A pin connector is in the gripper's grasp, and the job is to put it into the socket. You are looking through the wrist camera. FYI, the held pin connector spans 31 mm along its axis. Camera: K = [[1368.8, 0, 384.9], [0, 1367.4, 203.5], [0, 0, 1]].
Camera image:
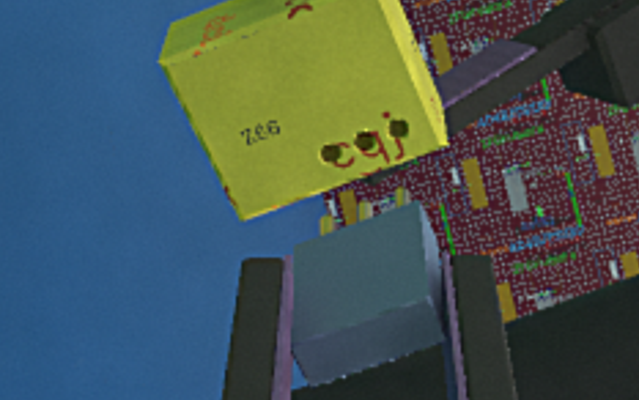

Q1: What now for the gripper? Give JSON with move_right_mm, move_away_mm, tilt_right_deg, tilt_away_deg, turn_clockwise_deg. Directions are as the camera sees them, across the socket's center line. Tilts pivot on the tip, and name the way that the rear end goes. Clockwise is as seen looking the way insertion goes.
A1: {"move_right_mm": 0.1, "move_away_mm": 0.4, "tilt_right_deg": 0, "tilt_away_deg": 0, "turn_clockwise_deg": 0}
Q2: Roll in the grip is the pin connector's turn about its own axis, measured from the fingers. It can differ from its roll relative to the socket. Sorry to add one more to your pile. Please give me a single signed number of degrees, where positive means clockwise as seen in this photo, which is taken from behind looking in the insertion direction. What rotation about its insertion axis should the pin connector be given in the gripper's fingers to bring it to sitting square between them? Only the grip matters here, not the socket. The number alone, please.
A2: 21
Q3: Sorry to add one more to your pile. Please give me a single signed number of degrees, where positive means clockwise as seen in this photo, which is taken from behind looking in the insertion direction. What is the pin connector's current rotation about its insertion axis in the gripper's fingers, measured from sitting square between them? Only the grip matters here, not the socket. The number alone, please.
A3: -21
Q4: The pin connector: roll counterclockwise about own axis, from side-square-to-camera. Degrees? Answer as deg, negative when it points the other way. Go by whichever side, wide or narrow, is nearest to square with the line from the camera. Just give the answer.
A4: 21
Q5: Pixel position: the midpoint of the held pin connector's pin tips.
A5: (364, 208)
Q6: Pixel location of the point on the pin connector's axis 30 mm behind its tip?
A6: (368, 337)
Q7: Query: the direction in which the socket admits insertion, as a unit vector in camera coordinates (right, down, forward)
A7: [-0.02, -0.46, 0.89]
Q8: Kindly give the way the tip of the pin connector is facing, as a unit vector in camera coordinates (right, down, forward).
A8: [-0.03, -0.46, 0.89]
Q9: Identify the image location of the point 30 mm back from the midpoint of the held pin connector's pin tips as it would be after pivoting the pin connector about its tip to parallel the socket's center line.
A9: (367, 337)
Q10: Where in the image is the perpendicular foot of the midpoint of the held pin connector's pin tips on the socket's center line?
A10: (365, 211)
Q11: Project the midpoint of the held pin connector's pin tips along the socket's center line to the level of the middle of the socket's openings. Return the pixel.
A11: (363, 139)
